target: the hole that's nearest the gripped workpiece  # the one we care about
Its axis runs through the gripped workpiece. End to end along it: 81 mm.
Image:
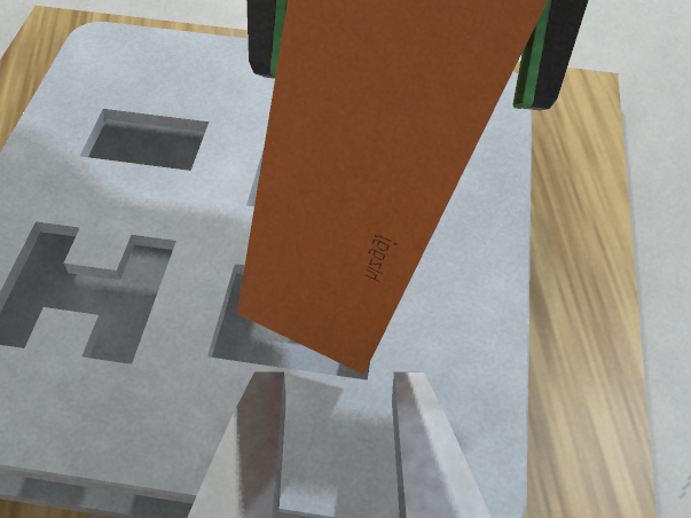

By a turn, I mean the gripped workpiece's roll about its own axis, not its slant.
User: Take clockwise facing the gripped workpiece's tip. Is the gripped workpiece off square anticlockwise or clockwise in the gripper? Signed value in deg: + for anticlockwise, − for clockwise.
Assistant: 14
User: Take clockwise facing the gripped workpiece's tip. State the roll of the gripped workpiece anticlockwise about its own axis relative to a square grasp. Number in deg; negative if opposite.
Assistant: 14
